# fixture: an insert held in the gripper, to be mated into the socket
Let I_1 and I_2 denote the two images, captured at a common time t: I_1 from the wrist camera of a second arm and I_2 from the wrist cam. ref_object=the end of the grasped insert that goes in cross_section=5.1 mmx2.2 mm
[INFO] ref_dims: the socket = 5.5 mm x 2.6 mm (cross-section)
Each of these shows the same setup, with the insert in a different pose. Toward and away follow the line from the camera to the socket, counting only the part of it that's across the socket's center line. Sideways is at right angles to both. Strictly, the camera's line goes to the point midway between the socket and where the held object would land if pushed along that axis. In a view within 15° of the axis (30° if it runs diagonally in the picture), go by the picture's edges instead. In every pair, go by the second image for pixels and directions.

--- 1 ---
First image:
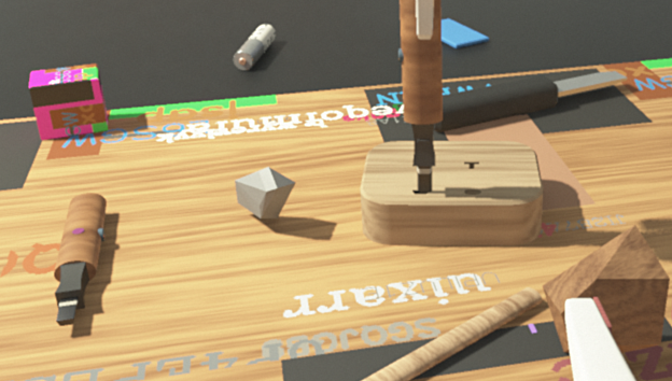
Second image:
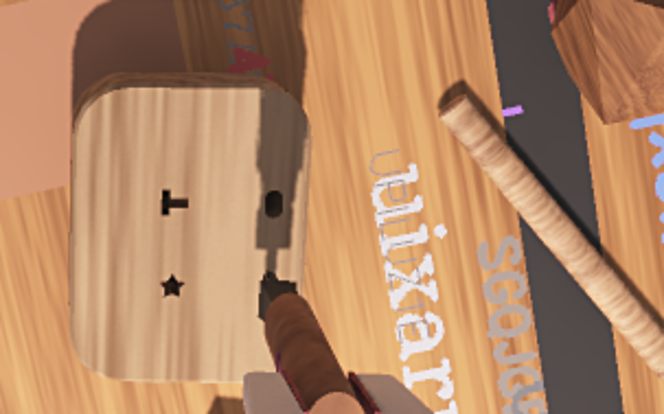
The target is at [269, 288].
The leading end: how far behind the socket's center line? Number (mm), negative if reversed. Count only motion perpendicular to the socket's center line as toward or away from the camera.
-1
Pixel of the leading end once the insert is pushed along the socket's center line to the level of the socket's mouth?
[269, 281]
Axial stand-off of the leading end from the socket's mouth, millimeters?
0 mm

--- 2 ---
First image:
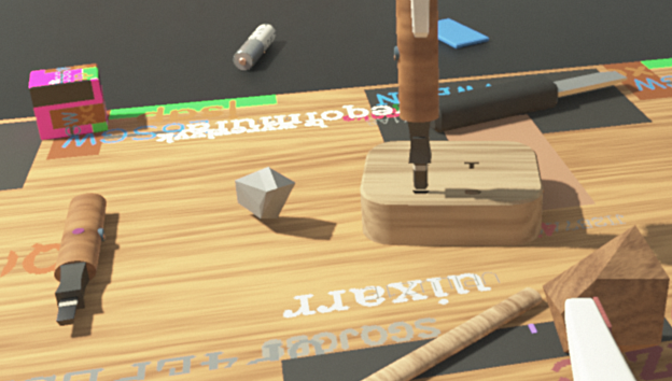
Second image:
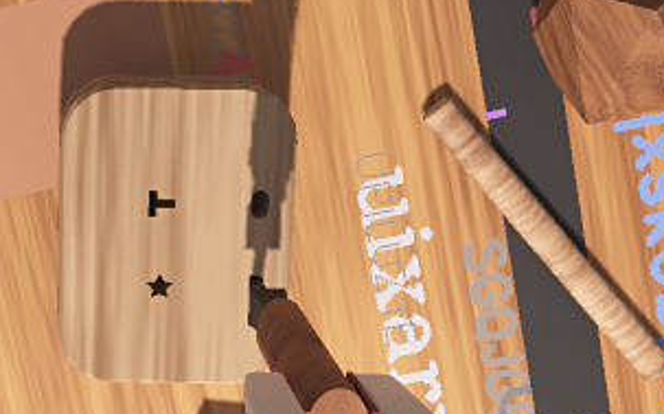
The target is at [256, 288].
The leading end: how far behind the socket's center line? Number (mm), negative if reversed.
0
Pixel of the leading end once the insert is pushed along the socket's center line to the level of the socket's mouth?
[256, 288]
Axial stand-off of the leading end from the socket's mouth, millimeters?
2 mm

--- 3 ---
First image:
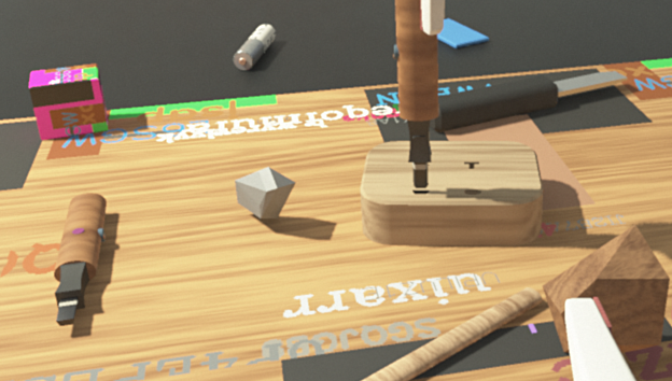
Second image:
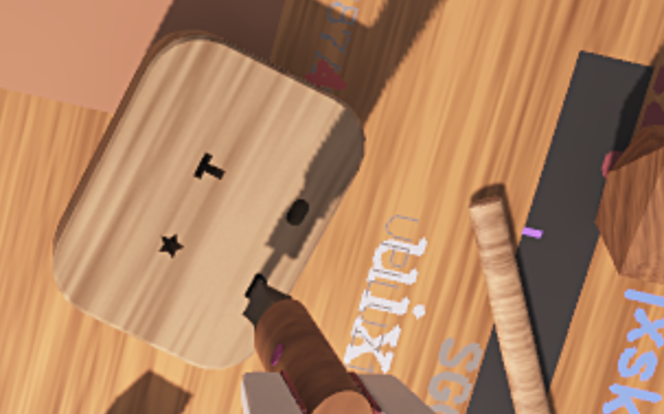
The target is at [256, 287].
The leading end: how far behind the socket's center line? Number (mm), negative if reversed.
0
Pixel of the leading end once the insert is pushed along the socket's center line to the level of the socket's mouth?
[256, 287]
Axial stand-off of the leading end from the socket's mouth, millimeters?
2 mm

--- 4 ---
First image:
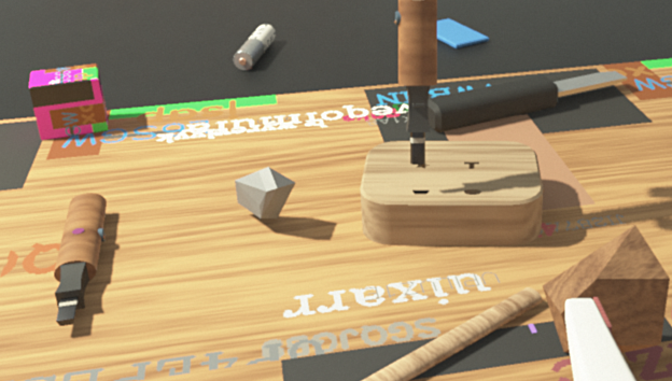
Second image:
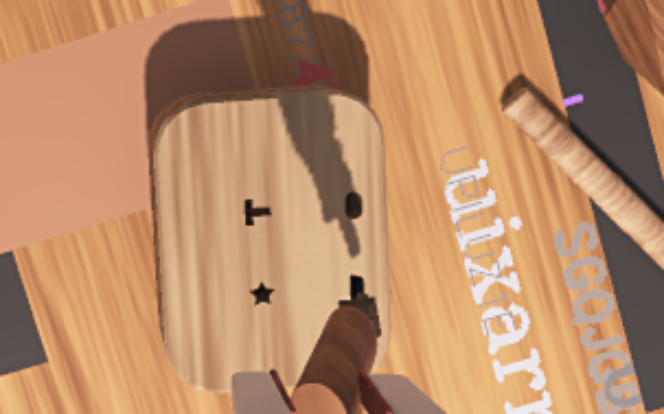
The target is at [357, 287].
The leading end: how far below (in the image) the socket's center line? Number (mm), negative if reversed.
+1
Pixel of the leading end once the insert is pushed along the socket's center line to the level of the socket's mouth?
[353, 292]
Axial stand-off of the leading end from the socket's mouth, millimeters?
10 mm

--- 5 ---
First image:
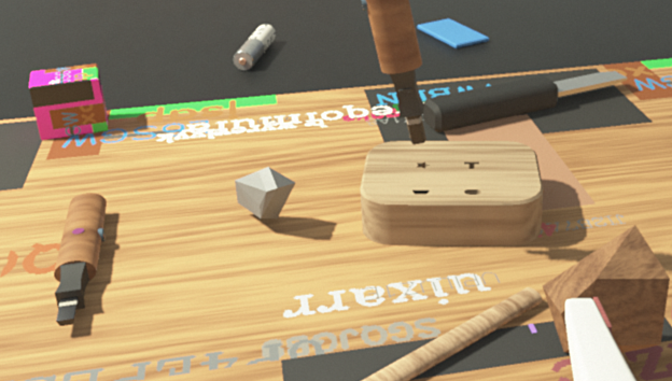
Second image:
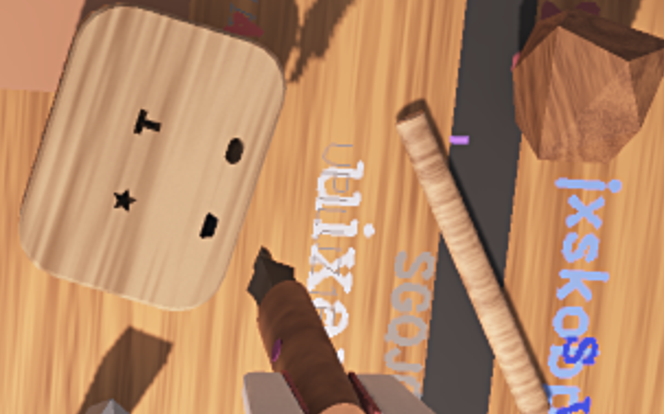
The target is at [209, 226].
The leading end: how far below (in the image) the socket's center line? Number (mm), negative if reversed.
+2
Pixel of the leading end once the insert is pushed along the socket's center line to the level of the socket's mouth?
[243, 237]
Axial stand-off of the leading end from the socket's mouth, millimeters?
22 mm

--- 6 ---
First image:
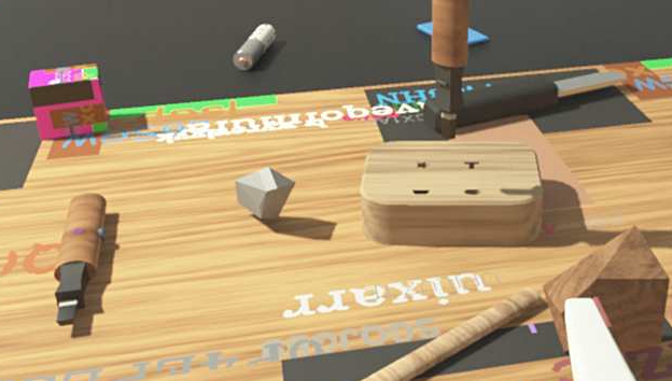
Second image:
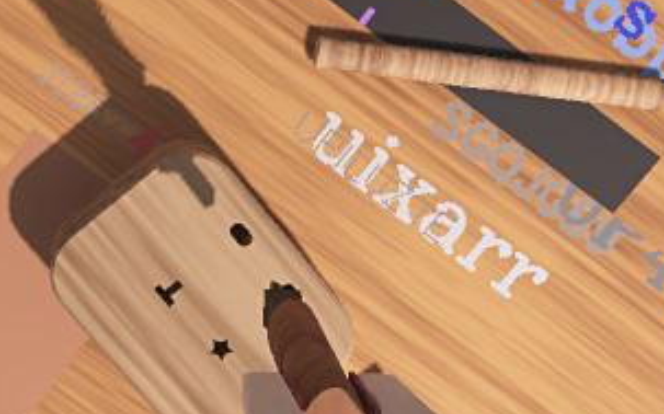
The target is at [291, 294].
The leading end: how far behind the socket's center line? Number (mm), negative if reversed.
-9
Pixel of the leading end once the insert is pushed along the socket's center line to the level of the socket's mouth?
[260, 267]
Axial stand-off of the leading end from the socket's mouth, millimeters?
20 mm
